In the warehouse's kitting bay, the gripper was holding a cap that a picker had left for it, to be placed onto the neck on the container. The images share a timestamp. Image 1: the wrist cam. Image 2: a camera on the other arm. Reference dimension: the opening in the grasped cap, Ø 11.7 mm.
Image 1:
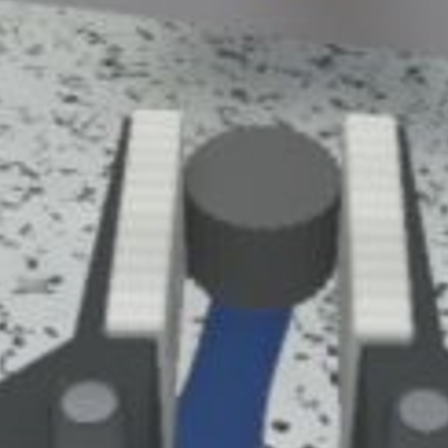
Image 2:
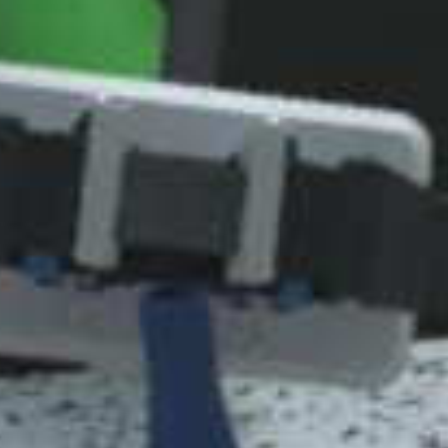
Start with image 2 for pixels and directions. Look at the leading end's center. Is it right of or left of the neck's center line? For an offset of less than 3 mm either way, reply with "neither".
neither

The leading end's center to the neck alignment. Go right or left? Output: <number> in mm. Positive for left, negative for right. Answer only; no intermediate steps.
1.3

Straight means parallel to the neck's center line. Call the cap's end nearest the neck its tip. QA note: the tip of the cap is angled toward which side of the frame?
Left

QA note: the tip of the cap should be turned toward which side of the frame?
Right

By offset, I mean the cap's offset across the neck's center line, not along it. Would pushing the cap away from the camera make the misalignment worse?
Yes

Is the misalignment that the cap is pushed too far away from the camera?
Yes

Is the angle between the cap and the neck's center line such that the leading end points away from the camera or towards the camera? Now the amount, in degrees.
17° towards
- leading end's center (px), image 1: [260, 257]
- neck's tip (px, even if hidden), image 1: [258, 281]
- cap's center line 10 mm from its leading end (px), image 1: [262, 192]
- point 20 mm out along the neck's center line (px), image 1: [302, 130]
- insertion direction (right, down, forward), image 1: [-0.26, 0.85, 0.45]
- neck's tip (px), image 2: [172, 293]
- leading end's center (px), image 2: [175, 249]
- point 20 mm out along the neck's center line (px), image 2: [155, 154]
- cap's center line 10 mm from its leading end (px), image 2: [183, 179]
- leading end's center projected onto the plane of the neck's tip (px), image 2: [180, 284]
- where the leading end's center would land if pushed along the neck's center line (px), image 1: [249, 296]
